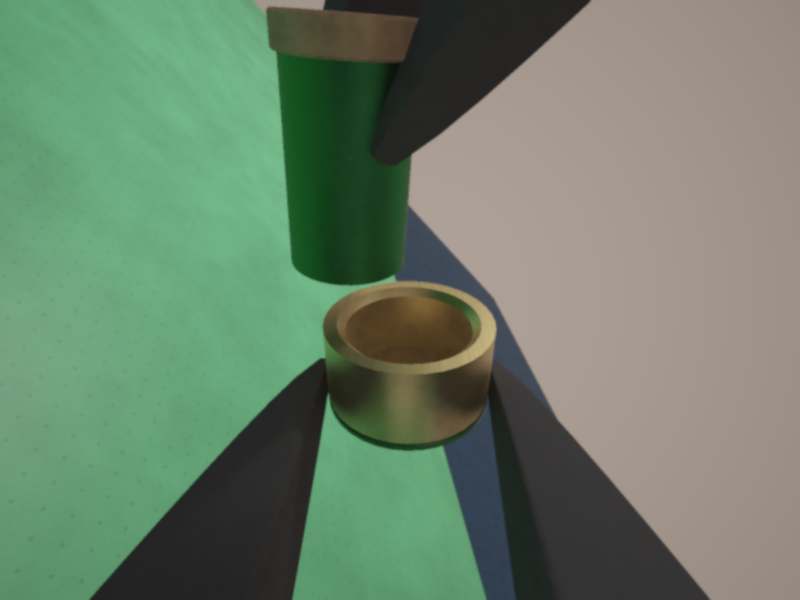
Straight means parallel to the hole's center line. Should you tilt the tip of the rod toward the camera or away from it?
toward

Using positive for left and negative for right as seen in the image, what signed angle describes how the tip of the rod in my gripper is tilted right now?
3°

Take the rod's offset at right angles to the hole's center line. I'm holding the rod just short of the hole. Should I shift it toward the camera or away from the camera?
I should shift it toward the camera.

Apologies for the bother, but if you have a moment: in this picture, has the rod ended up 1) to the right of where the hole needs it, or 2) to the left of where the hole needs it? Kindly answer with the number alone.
2

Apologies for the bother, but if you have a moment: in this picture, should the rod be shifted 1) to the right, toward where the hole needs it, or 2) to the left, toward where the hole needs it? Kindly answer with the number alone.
1

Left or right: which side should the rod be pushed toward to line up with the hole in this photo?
right
